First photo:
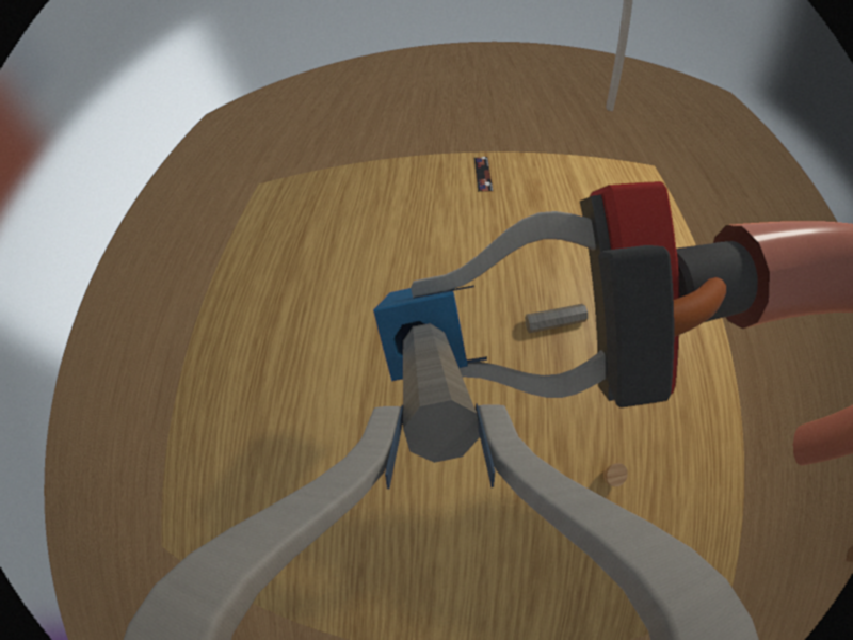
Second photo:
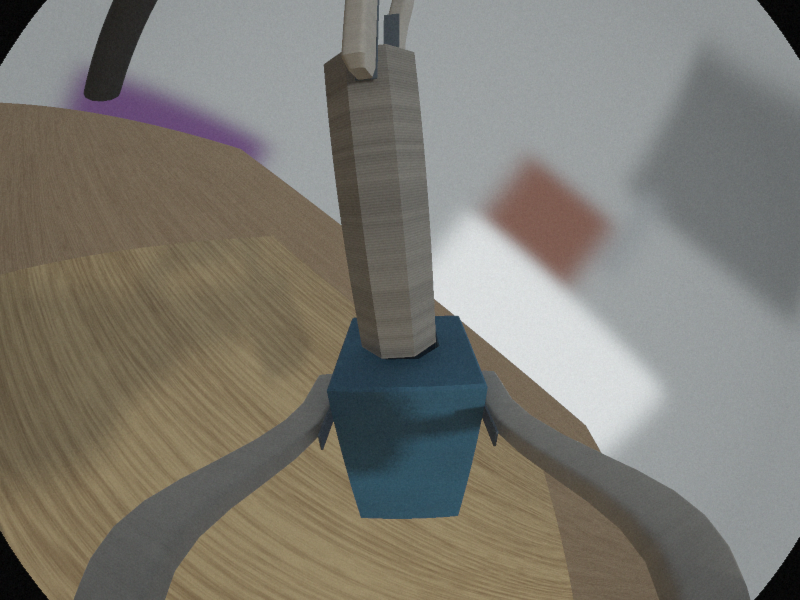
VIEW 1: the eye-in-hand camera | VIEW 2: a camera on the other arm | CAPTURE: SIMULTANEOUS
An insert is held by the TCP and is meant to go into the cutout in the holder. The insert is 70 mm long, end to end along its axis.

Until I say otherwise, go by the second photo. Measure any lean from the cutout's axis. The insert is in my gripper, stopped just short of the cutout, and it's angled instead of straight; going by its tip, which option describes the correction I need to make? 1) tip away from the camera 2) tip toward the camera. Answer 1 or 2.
2
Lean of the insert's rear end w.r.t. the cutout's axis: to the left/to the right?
Left
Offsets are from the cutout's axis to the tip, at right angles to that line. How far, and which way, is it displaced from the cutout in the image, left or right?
0.9 mm left
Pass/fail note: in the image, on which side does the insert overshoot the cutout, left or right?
Left
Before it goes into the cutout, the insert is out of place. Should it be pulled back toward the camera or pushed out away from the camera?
Pushed out
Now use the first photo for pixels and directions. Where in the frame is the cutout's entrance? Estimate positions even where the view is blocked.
(415, 343)
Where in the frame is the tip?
(425, 344)
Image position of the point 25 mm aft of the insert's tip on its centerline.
(429, 366)
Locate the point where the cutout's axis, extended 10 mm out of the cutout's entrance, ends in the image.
(414, 349)
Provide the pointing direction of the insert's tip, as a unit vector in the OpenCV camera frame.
[-0.07, -0.26, 0.96]
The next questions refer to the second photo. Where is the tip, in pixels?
(399, 336)
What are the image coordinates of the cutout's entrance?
(402, 339)
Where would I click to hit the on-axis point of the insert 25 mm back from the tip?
(389, 247)
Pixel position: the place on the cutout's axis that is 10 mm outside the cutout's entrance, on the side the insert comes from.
(401, 308)
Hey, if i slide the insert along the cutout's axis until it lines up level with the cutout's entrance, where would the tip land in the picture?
(399, 348)
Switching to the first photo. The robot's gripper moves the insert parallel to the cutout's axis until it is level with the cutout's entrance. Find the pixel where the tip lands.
(425, 342)
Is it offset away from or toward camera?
Toward
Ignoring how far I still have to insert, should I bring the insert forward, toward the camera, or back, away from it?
I should bring it back.
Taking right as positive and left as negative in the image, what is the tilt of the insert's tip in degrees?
-4°
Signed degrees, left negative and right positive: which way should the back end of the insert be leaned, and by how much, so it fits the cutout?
-4°
